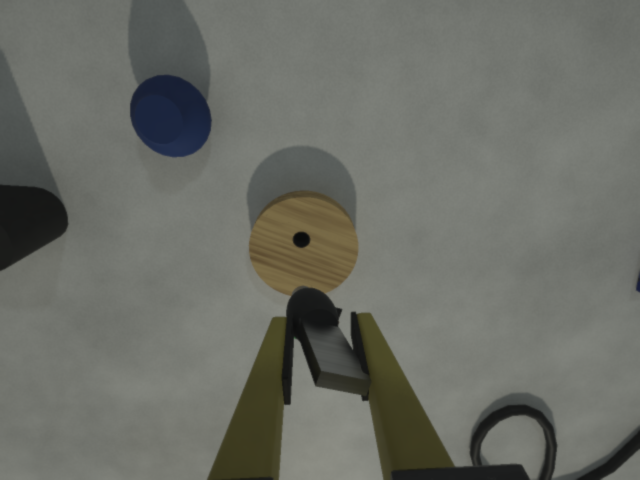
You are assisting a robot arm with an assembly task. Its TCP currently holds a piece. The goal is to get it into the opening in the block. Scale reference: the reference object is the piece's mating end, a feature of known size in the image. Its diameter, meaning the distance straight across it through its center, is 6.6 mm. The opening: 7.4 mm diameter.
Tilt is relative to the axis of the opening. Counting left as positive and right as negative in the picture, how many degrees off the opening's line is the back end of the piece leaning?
-11°

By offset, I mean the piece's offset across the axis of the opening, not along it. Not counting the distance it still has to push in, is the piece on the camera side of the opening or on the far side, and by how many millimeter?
On the camera side, 3.5 mm.

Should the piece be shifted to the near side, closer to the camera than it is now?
No

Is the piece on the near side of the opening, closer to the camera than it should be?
Yes

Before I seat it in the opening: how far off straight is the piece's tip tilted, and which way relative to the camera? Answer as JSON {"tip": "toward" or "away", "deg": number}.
{"tip": "away", "deg": 10}

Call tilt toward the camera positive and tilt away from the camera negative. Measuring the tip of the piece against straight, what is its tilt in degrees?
-10°

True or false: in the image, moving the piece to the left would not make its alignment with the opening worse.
True

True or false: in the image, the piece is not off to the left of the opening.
True
